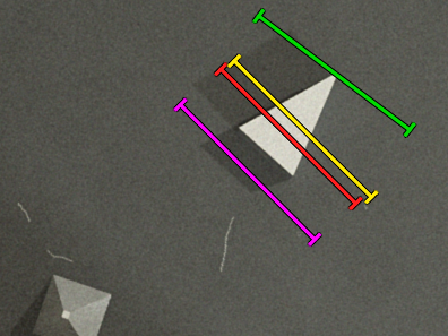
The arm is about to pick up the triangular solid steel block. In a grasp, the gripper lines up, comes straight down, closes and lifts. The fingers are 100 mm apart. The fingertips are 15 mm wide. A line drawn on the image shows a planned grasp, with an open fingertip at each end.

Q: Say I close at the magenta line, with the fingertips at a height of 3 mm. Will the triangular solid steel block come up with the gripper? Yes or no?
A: No
